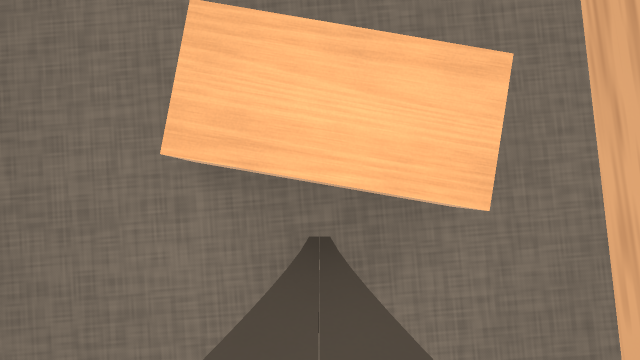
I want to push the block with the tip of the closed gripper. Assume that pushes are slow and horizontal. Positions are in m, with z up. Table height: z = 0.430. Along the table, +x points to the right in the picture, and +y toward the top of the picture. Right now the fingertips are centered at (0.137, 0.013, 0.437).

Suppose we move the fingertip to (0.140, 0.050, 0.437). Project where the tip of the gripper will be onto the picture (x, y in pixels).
(329, 146)

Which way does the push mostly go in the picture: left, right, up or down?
up

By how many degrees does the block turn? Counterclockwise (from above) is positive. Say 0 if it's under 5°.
0
